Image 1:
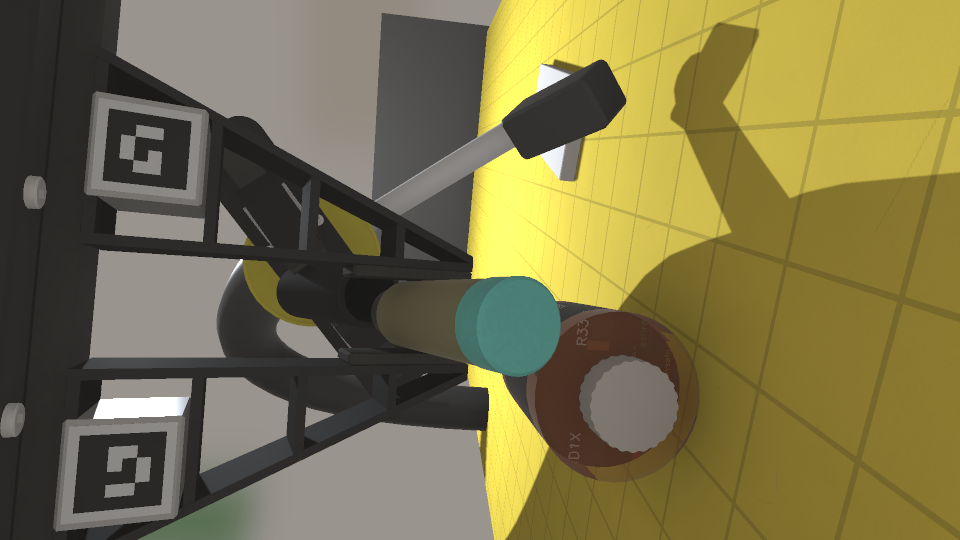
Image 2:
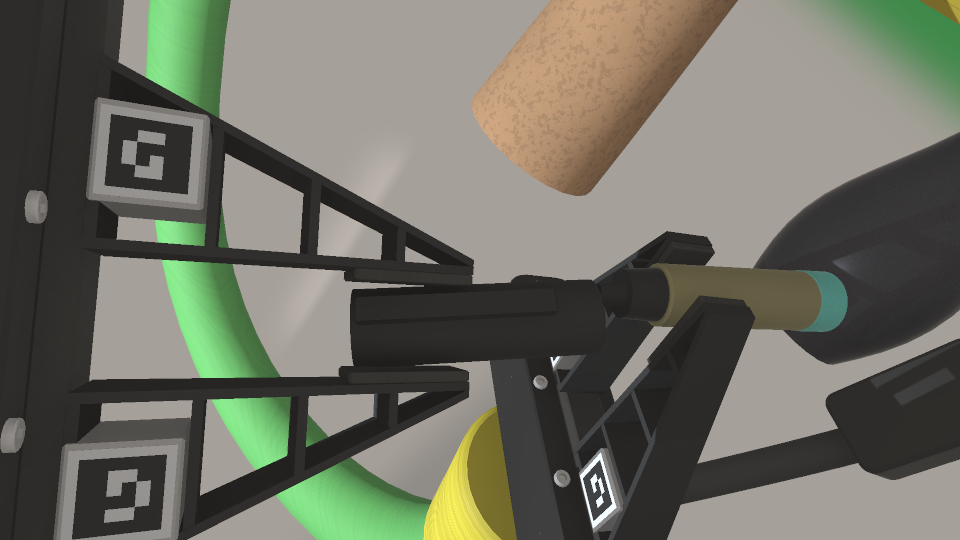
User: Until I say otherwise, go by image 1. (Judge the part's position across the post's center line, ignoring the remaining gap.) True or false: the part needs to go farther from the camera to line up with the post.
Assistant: True

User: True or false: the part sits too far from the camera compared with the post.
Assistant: False

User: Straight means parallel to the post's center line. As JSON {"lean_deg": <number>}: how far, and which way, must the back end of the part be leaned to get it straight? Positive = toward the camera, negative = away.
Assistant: {"lean_deg": -7}

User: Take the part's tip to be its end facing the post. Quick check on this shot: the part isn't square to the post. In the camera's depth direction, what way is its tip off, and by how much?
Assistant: Away from the camera, 7°

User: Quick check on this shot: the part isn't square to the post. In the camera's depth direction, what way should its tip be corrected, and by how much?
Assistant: Toward the camera, 7°

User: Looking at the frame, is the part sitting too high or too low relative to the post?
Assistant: Too high

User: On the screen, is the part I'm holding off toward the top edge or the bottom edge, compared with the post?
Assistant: top

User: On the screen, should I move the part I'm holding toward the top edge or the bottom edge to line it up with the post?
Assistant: bottom
